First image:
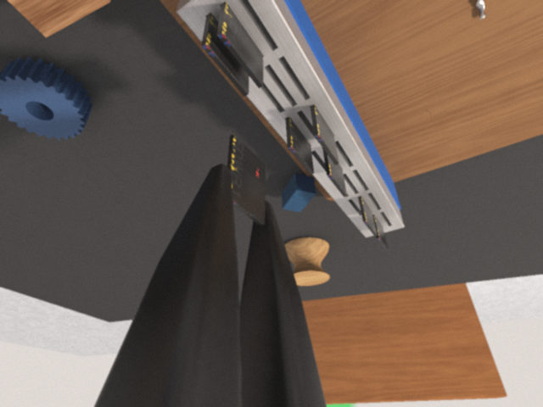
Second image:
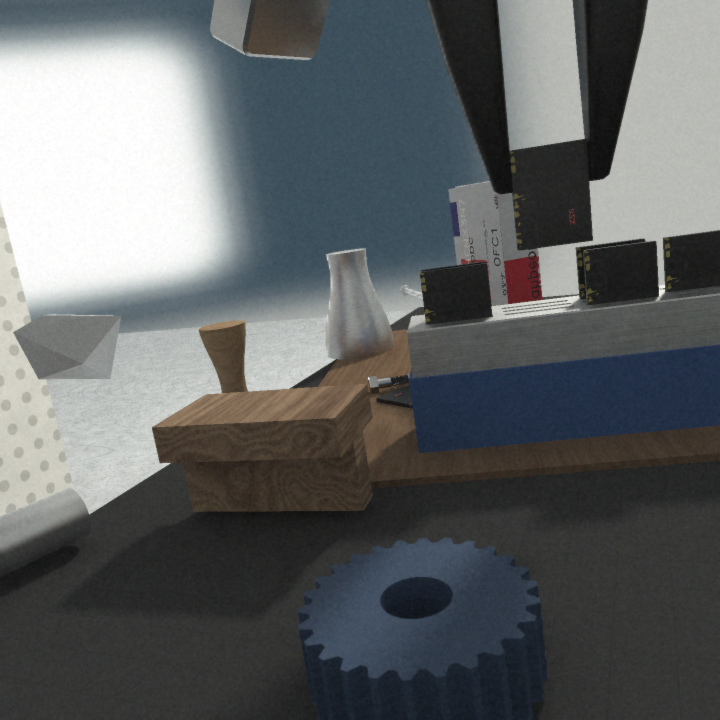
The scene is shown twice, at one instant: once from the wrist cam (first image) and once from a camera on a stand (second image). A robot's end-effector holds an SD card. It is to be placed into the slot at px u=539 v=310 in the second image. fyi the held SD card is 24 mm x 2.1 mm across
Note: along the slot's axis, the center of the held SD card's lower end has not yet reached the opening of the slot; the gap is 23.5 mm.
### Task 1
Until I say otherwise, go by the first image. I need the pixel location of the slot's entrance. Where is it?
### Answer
x=268, y=93

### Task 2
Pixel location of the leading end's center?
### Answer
x=248, y=151

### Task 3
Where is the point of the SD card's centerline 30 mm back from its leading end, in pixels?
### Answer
x=246, y=208

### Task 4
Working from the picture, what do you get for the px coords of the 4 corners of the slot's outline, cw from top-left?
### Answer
x=250, y=75, x=255, y=72, x=285, y=110, x=280, y=113

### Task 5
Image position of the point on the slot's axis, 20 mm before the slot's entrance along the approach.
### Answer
x=269, y=124

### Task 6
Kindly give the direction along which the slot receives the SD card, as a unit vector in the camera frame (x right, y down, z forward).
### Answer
[-0.02, -0.83, 0.55]

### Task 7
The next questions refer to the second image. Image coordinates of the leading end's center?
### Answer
x=554, y=245

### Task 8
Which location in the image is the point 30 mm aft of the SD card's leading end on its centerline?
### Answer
x=547, y=151

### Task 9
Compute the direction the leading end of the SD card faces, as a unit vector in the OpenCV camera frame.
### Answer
[0.15, 0.96, 0.24]

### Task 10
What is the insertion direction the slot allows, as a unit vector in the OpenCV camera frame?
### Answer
[0.14, 0.97, 0.22]

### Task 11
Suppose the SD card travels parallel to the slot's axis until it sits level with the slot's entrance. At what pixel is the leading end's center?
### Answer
x=560, y=315

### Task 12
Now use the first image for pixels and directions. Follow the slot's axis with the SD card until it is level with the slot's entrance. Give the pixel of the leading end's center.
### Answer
x=249, y=114

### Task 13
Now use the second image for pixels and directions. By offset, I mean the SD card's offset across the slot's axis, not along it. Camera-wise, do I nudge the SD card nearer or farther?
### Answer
farther

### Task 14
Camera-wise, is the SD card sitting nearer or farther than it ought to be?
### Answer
nearer

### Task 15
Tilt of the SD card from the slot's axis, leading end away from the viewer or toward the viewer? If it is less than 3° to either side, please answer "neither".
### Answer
neither

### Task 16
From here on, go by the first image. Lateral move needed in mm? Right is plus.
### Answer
9 mm

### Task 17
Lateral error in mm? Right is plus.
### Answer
-9 mm

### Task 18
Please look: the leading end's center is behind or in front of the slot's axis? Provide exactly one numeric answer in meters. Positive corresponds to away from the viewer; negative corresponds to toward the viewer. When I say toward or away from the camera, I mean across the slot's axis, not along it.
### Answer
0.012

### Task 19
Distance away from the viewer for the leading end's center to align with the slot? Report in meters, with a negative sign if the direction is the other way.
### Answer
-0.012
